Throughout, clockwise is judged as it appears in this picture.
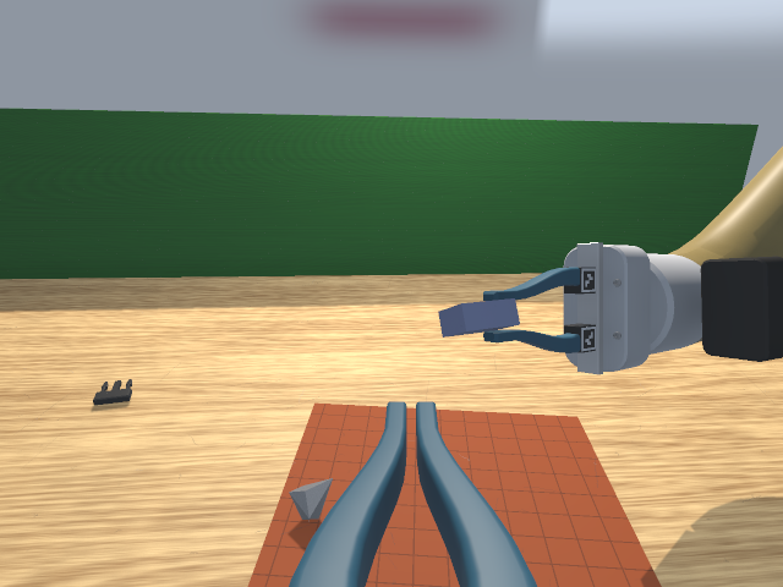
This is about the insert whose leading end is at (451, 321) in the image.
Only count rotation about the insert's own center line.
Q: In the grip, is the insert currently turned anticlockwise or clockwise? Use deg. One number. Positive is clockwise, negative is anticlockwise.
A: -13
